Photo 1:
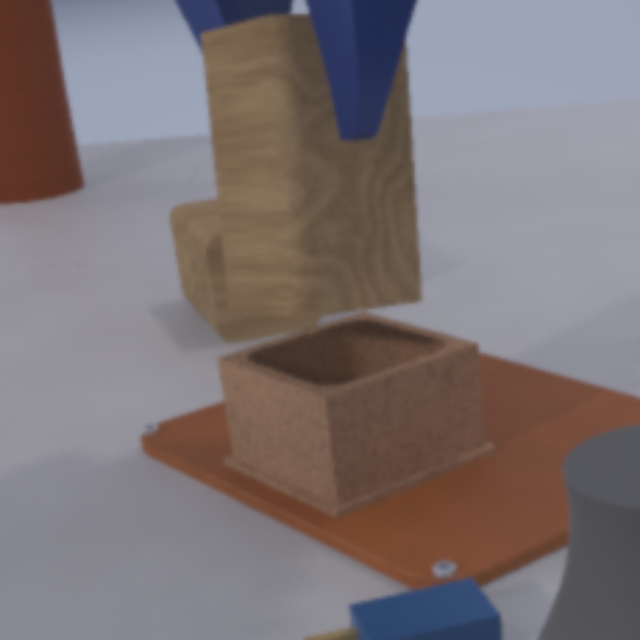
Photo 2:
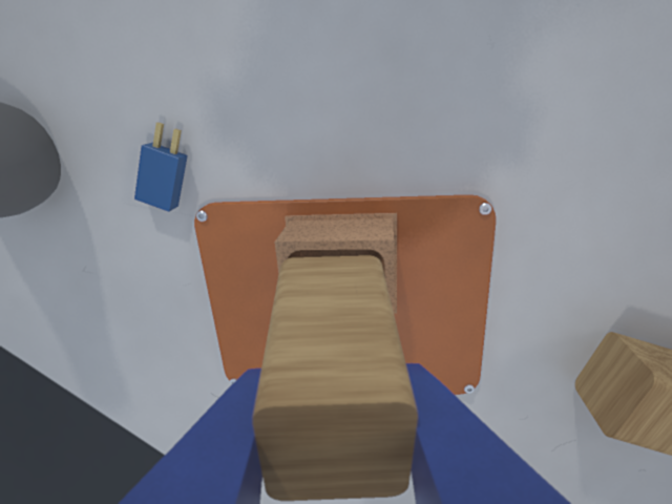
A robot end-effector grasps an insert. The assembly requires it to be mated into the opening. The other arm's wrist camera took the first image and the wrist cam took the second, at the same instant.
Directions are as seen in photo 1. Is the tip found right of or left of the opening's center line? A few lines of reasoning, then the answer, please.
Tip at (324, 306), opening at (345, 350)
Gap along the axis ≈ 12.6 mm
Pushed straight in, it lands at (330, 356)
Its miss has a component of 15.6 px left
Scale that way ≈ 4.02 px/mm
Offset = 15.6 / 4.02 = 3.9 mm
Final answer: left
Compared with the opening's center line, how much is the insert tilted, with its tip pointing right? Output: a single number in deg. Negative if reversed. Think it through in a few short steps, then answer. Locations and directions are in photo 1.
Tip at (324, 306)
50 mm back along its center line: (306, 88)
If it were straight, that would be at (298, 90)
The difference has a component of 8.4 px right
At about 4.37 px/mm, that's 8.4 / 4.37 = 1.9 mm
Its rear end leans asin(1.9 / 50) = 2° that way, so its tip points left
Final answer: -2
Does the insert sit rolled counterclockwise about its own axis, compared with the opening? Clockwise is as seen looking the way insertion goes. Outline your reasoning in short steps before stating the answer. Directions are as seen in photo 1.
Across its tip, its midline runs from (258, 315) to (387, 297)
Matched to the opening, that would run from (260, 315) to (385, 297)
So it's rolled about 3° clockwise
Final answer: no
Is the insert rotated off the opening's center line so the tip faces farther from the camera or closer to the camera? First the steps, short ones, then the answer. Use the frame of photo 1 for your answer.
If it were straight, the insert would be seen about 74° from end-on
It's seen about 85° from end-on
Its rear end leans 85 - 74 = 11° farther from the camera, so its tip points closer to the camera
Final answer: closer
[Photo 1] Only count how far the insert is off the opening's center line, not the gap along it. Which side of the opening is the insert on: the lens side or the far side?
the lens side
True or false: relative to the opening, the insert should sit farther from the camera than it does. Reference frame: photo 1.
True
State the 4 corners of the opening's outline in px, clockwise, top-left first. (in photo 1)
(237, 356), (361, 317), (457, 344), (328, 389)
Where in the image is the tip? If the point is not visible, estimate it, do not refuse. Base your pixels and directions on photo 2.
(331, 298)
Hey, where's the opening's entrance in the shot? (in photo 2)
(336, 294)
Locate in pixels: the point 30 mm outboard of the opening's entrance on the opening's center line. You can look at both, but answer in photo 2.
(327, 335)
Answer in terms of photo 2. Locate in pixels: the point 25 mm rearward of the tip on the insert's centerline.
(333, 344)
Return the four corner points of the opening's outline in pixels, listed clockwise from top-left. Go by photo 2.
(284, 250), (384, 248), (385, 335), (294, 334)
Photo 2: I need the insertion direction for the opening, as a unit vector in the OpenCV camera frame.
[0.11, -0.39, 0.92]
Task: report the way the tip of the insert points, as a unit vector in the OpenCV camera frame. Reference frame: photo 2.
[-0.03, -0.50, 0.86]
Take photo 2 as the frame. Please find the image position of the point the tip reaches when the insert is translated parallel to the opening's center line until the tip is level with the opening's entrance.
(335, 283)
